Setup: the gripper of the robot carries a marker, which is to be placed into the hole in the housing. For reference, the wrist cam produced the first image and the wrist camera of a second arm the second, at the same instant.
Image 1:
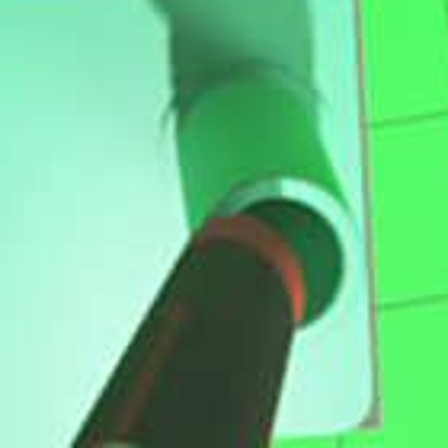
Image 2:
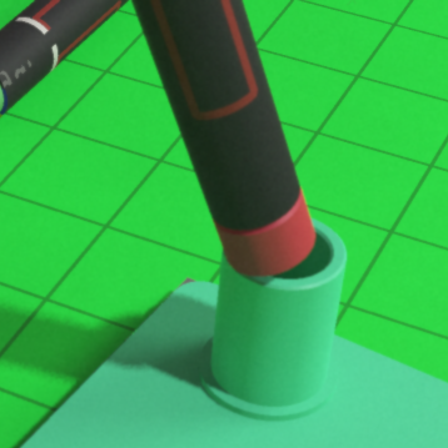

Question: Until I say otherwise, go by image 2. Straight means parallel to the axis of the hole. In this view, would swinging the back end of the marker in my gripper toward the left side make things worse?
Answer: Yes
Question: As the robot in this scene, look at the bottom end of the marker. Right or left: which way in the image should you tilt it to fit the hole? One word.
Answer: left
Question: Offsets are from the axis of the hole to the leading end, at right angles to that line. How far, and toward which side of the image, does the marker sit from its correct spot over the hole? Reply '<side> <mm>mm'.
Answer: left 2mm
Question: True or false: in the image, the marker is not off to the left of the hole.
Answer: False
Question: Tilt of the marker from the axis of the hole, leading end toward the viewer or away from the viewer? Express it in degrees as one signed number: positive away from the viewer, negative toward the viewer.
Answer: 6
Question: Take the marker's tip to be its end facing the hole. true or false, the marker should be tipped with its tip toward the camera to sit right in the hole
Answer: true
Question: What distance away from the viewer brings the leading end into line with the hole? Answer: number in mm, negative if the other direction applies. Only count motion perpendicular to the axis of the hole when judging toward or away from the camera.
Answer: 5
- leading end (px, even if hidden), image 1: (238, 284)
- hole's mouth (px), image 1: (279, 264)
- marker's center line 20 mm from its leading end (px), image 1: (214, 348)
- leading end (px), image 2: (271, 248)
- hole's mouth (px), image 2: (284, 248)
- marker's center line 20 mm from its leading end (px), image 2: (238, 151)
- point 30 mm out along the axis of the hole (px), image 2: (306, 88)
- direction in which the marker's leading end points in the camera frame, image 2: [0.33, 0.67, 0.67]
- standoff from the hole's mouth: 3 mm
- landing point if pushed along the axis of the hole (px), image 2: (269, 264)
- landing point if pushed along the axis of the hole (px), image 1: (235, 267)
